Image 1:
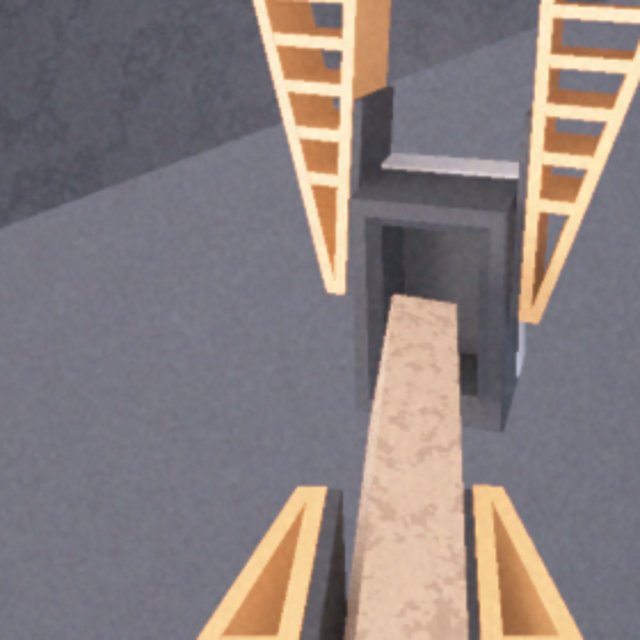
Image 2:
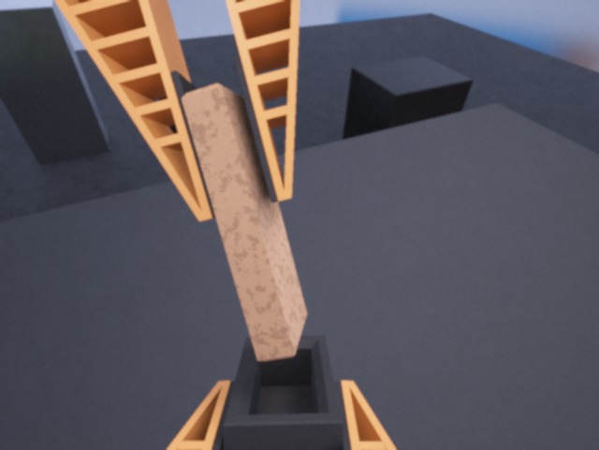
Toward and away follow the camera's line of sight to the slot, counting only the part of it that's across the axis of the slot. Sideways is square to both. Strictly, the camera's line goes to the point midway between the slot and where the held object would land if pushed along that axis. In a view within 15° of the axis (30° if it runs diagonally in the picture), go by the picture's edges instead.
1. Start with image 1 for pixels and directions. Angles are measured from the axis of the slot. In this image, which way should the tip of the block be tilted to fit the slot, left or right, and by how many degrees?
Right, 13 degrees
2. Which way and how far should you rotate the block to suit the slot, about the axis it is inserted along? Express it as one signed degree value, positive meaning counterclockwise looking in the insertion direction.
+10°
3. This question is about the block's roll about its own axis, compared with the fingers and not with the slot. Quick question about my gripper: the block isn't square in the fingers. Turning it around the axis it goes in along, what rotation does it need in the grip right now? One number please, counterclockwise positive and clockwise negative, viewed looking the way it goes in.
10°
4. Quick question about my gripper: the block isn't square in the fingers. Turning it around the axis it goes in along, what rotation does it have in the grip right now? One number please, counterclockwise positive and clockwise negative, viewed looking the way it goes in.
-10°
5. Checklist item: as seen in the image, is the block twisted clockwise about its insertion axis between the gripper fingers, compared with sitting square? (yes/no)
Yes
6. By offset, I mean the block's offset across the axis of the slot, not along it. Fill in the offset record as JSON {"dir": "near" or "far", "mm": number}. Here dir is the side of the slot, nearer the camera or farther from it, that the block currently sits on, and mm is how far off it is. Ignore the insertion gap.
{"dir": "far", "mm": 2.9}
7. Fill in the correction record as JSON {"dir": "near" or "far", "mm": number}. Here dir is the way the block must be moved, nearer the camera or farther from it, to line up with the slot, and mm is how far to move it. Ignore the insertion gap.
{"dir": "near", "mm": 2.9}
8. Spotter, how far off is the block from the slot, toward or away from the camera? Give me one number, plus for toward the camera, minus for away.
-2.9 mm
